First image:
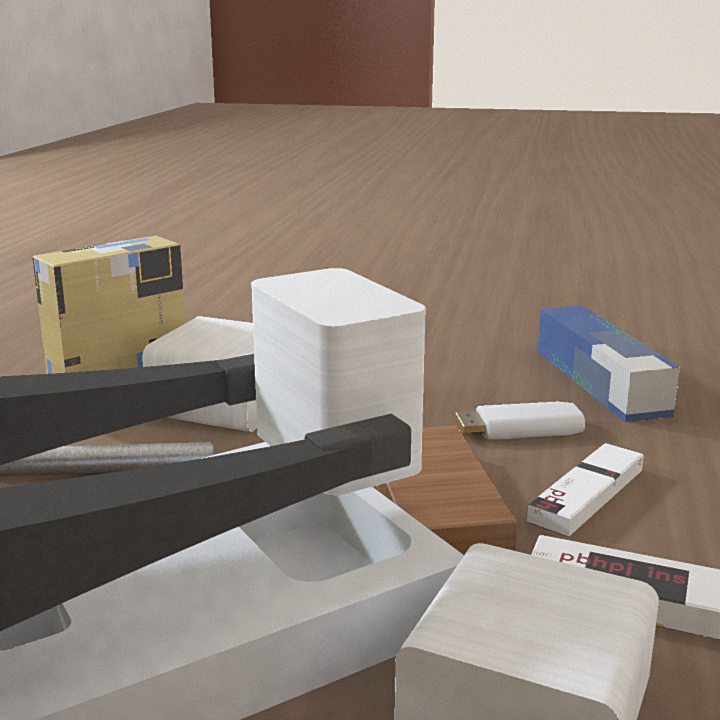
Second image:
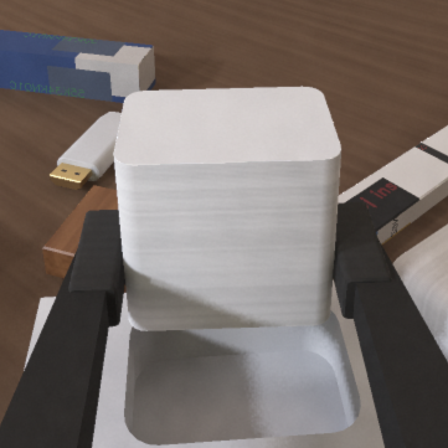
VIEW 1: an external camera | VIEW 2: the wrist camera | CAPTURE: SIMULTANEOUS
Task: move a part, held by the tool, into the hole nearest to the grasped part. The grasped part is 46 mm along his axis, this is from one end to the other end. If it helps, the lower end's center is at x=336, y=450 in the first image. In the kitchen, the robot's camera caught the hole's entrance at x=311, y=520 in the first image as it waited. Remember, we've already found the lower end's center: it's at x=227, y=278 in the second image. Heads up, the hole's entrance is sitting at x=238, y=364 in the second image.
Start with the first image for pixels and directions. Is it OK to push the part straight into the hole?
Not yet. Twist the part 2° anticlockwise, as seen from its back end. Shift the part 7.2 mm to the left and 6.3 mm toward the viewer. Then push it straight in.

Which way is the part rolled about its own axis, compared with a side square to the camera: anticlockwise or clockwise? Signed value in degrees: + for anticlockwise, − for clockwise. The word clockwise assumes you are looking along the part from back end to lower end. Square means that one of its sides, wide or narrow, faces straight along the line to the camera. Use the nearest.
28
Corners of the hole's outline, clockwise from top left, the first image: x=209, y=497, x=321, y=466, x=423, y=546, x=299, y=589
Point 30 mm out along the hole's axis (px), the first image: x=310, y=425
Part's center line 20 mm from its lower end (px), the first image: x=335, y=385
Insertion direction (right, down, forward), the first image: [0.00, 0.94, 0.35]
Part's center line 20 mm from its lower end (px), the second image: x=227, y=215
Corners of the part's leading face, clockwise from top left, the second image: x=137, y=239, x=313, y=233, x=333, y=325, x=126, y=332
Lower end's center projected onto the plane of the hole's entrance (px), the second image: x=228, y=333
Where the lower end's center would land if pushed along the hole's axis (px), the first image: x=336, y=509
